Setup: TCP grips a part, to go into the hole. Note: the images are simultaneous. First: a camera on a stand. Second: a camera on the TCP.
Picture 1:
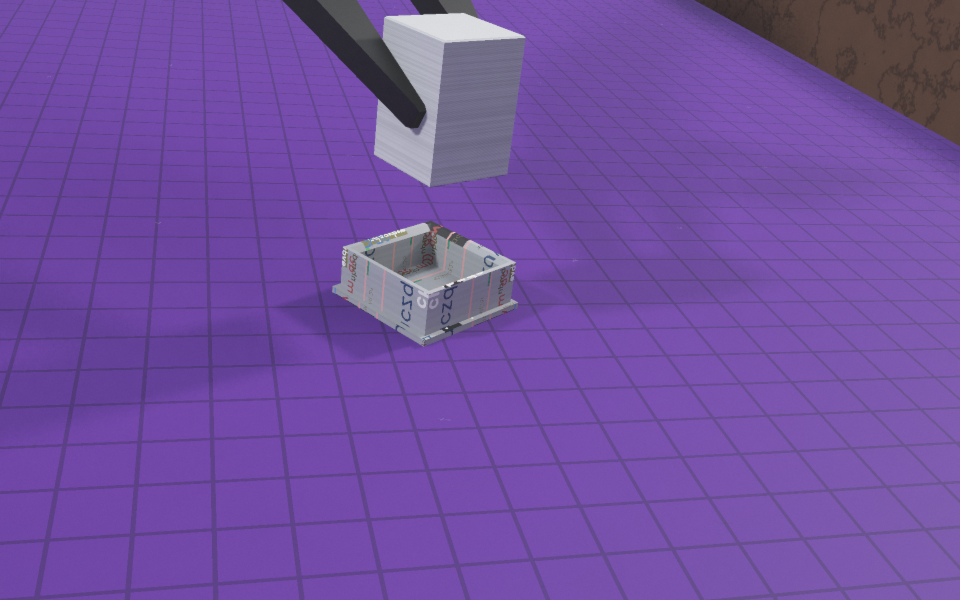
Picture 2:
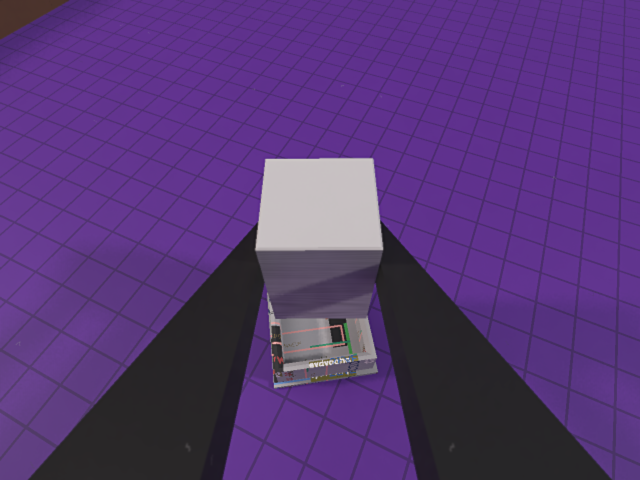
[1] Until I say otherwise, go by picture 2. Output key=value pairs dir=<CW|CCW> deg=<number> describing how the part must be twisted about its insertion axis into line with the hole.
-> dir=CCW deg=8
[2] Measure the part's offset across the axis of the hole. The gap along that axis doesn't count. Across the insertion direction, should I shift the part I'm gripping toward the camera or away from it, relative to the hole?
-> I should shift it toward the camera.
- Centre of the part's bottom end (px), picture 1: [440, 165]
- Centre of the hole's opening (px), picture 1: [430, 254]
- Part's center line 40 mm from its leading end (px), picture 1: [452, 45]
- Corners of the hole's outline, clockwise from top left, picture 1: [358, 248], [431, 226], [501, 261], [429, 287]
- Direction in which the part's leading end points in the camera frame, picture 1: [-0.12, 0.89, 0.44]
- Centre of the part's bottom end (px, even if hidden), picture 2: [320, 278]
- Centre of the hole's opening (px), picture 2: [319, 317]
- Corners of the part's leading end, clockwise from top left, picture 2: [281, 244], [359, 244], [364, 317], [277, 317]
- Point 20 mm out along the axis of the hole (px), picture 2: [318, 297]
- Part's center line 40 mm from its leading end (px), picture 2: [319, 213]
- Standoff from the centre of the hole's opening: 33.4 mm
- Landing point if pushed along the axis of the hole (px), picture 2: [320, 314]
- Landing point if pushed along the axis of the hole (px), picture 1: [430, 256]
